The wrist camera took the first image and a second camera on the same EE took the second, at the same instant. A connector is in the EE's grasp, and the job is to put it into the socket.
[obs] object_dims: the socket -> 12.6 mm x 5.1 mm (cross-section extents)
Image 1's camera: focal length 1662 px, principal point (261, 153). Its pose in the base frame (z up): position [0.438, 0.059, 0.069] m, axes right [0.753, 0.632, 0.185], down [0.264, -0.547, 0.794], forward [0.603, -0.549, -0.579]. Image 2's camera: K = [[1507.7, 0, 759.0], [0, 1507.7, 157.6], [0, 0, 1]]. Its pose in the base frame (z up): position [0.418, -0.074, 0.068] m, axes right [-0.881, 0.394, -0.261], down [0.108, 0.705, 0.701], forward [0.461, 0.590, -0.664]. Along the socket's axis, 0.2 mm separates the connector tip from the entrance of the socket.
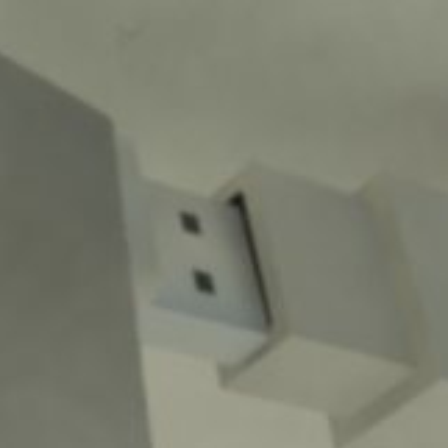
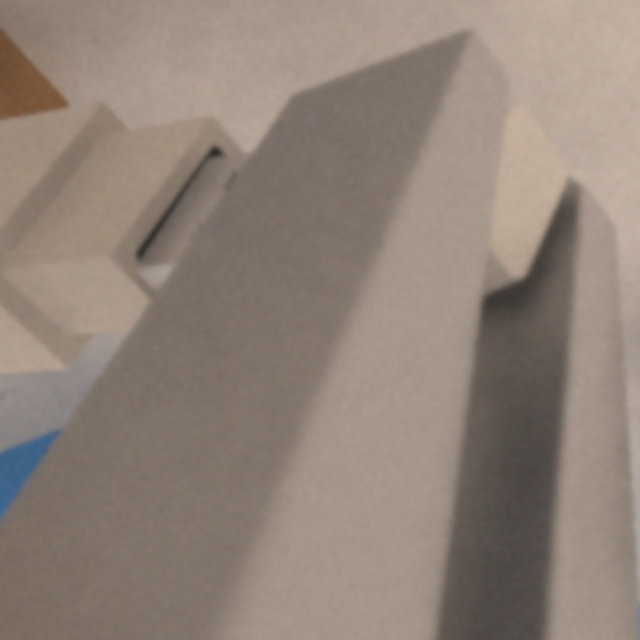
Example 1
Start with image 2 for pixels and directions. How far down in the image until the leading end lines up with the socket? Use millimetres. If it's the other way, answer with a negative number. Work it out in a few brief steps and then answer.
Leading end at (188, 230), socket at (195, 218)
Gap along the axis ≈ 0.2 mm
Pushed straight in, it lands at (187, 230)
Its miss has a component of 10.5 px down in the image
Scale that way ≈ 12.38 px/mm
Offset = 10.5 / 12.38 = 0.8 mm
Final answer: -0.8

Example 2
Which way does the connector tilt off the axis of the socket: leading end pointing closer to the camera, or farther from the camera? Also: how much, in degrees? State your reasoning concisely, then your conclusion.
If it were straight, the connector would be seen about 42° from end-on
It's seen about 42° from end-on
Its tail end leans 42 - 42 = 0°
Final answer: 0°

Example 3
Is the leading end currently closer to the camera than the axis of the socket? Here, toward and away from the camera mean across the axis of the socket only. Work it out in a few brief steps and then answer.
Image 2: leading end at (188, 230), socket at (195, 218)
Image 1: leading end at (237, 286), socket at (236, 272)
Let g be the gap along the axis, d the offset away from image 2's camera, and s the offset downward in image 2
s ≈ 0.8 mm
In image 2 it looks -0.6 mm out along the axis: 0.67 g + 0.74 d = -0.6
In image 1 it looks 1.0 mm across the axis (down is positive): -1.0 d = 1.0
Solving: g = 0.2 mm, d = -1.0 mm
Final answer: yes
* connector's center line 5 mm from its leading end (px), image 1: (185, 271)
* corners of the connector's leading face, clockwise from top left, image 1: (204, 238), (240, 206), (273, 337), (235, 369)
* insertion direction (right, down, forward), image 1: [0.75, 0.26, 0.60]
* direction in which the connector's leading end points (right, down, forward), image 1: [0.75, 0.26, 0.60]
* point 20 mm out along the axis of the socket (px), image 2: (384, 194)
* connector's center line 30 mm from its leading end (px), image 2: (485, 194)
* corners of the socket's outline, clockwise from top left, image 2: (214, 142), (251, 185), (174, 298), (133, 255)
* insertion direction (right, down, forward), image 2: [-0.88, 0.11, 0.46]
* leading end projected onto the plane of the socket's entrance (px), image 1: (239, 286)

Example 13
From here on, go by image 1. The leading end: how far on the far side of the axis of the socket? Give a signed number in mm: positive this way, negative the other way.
-0.8
